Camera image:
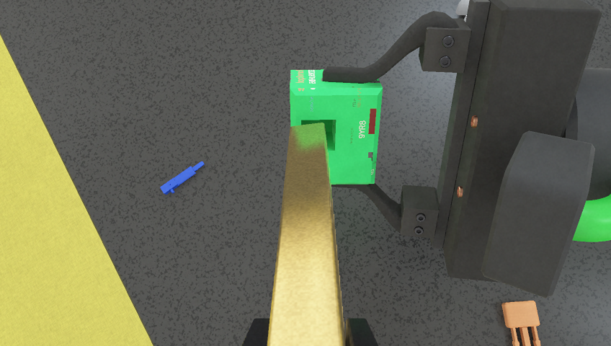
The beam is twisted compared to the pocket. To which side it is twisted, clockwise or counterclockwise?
Counterclockwise

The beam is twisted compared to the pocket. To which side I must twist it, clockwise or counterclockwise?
Clockwise

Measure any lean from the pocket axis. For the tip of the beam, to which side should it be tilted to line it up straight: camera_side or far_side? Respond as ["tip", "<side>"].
["tip", "camera_side"]

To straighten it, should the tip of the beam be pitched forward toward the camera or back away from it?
The tip should be pitched forward toward the camera.

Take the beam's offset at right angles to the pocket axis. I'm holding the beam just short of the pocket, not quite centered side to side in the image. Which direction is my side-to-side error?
Leftward.

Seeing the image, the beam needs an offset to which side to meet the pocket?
The right

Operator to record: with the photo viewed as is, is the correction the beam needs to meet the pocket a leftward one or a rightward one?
Rightward

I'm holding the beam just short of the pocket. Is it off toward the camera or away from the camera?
It's off toward the camera.

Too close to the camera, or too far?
Too close.

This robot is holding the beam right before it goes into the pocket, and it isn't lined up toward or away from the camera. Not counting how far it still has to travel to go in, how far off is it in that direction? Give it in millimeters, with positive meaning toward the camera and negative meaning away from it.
+1.6 mm
